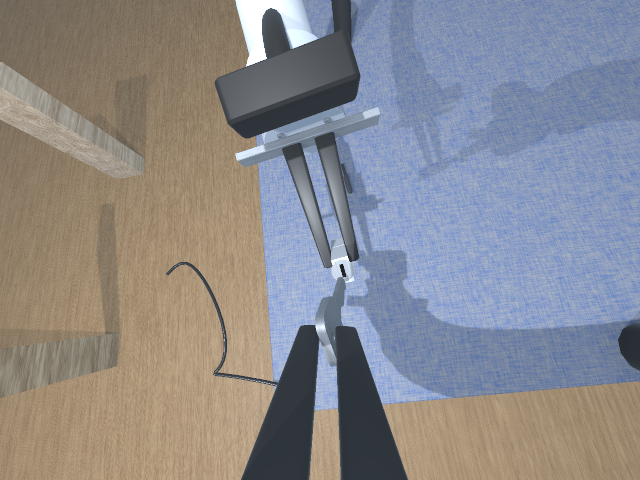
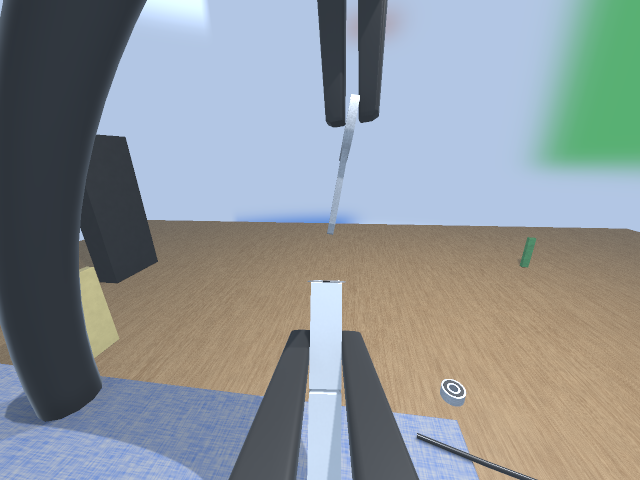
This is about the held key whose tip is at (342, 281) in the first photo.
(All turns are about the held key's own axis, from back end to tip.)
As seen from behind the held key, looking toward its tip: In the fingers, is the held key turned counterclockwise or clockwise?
Counterclockwise
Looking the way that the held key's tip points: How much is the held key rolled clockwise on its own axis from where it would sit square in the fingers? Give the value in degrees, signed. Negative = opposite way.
-19.6
